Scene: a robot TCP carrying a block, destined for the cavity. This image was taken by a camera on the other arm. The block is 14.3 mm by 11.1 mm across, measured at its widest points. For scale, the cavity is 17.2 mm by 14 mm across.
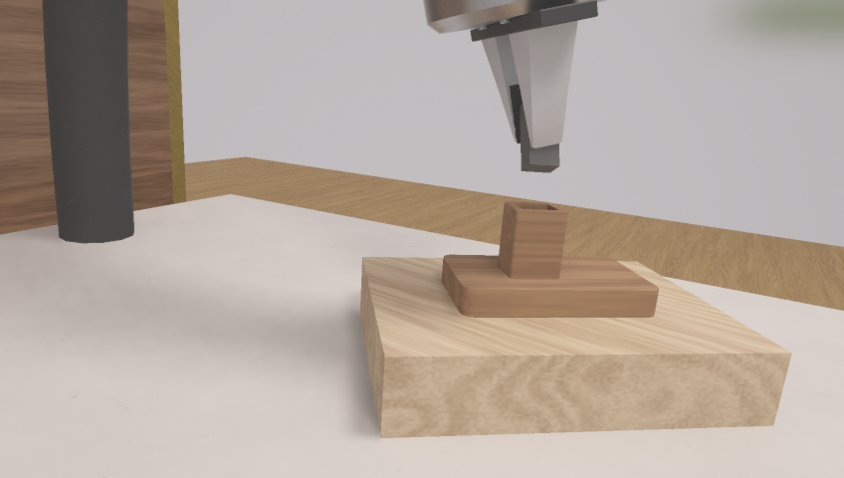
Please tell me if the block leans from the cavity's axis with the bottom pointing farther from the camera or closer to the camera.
closer

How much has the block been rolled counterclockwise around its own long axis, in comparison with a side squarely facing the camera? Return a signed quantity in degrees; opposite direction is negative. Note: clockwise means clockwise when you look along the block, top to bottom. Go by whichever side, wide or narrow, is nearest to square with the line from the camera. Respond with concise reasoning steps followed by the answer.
Across its bottom, its midline runs from (525, 167) to (554, 169)
Square to the camera, that would run from (524, 169) to (556, 167)
So it's rolled about 22° counterclockwise
=> 22

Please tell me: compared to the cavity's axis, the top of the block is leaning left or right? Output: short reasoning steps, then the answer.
Bottom at (540, 168)
10 mm back along its center line: (539, 147)
If it were straight, that would be at (542, 146)
The difference has a component of 3.0 px left
At about 2.22 px/mm, that's 3.0 / 2.22 = 1.4 mm
Its top leans asin(1.4 / 10) = 8° that way, so its bottom points right
=> left
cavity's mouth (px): (535, 206)
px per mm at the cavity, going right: 2.2
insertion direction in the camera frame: [-0.06, 0.96, 0.27]
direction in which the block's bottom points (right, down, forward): [-0.01, 0.99, -0.16]

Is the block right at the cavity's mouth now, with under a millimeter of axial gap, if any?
no
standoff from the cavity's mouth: 17.5 mm
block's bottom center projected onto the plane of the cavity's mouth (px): (535, 206)
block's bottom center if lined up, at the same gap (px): (539, 168)
